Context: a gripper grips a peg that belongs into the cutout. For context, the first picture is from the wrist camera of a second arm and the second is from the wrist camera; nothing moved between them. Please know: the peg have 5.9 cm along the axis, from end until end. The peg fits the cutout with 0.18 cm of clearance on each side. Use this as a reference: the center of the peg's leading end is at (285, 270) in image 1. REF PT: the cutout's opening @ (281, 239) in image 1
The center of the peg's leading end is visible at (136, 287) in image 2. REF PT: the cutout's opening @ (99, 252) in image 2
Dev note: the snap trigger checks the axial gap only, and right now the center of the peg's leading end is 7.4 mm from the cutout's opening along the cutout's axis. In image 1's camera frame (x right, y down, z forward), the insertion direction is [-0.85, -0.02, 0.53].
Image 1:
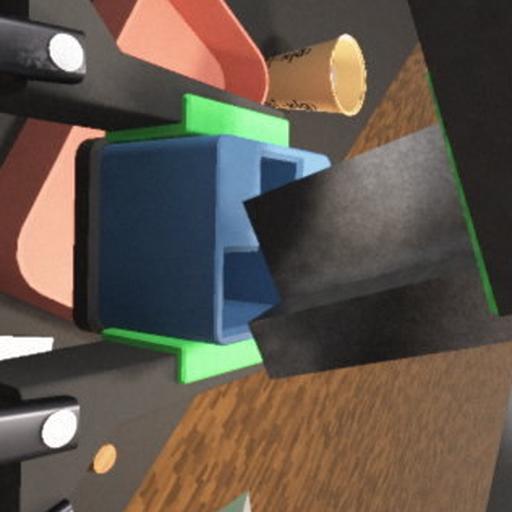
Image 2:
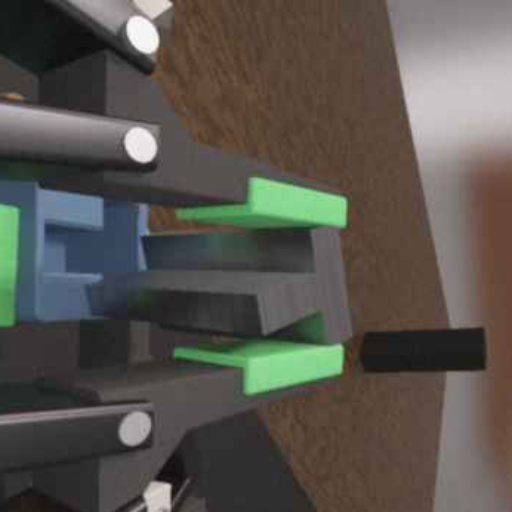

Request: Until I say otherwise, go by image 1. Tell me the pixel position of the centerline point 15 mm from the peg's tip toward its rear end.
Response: (362, 247)
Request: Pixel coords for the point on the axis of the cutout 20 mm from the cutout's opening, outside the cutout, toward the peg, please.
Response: (380, 242)
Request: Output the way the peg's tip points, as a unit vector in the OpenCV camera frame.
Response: [-0.80, 0.26, 0.54]
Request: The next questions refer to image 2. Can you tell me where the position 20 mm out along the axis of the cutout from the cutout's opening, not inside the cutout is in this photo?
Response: (164, 250)
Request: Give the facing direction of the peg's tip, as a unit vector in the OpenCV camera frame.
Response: [-0.84, -0.03, 0.54]
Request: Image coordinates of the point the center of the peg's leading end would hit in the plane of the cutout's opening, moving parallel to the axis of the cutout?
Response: (113, 287)
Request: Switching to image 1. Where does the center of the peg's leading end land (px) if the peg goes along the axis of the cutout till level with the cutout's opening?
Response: (249, 267)
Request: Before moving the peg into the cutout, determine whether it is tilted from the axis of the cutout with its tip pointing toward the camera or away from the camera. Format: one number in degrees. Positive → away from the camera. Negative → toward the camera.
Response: +4
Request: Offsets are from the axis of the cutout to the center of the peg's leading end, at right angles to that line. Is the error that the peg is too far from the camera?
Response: No
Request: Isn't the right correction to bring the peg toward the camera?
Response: No
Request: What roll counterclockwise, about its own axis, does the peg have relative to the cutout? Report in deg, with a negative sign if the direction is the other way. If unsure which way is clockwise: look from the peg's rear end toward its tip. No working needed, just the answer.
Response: +15
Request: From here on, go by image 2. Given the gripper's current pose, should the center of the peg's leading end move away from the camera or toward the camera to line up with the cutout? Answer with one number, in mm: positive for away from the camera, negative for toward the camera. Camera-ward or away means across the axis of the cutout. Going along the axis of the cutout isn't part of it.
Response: -4.2
